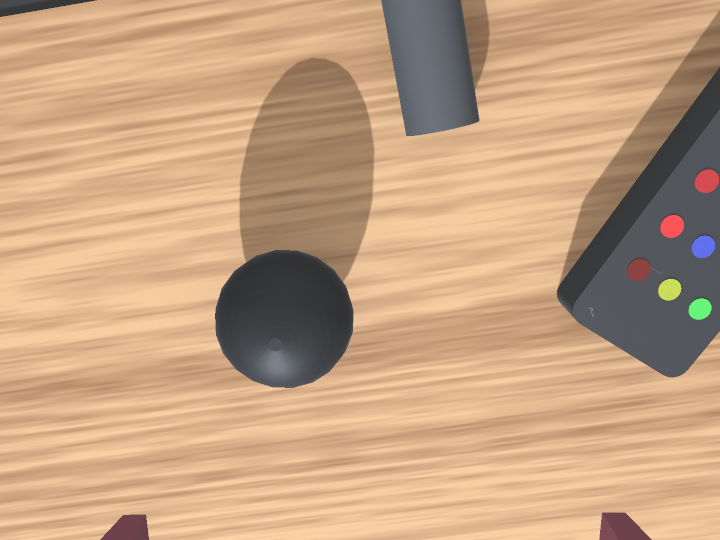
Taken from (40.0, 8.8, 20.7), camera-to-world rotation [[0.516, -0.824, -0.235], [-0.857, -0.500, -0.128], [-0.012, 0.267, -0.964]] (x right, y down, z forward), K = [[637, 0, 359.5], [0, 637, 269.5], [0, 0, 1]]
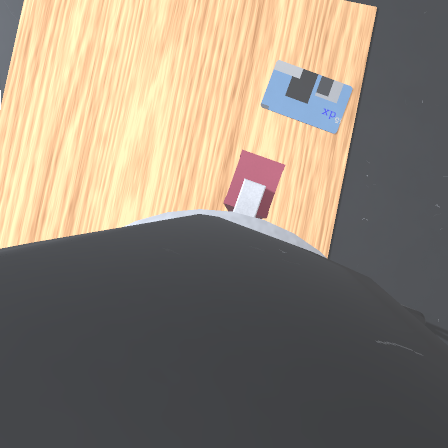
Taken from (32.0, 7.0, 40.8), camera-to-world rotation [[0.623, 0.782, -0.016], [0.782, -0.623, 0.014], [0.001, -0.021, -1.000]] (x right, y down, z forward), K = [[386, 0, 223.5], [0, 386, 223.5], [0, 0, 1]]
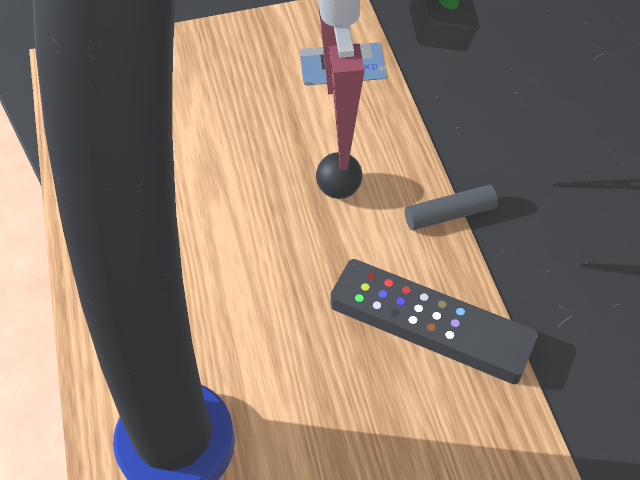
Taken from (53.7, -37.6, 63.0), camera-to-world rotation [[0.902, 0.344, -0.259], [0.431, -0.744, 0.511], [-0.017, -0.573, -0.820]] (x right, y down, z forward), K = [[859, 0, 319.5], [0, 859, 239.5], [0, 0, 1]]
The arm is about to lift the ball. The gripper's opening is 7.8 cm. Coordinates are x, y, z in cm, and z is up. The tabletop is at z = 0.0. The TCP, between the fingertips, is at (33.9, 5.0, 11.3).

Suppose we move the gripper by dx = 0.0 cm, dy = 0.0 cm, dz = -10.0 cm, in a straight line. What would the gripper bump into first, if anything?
The ball
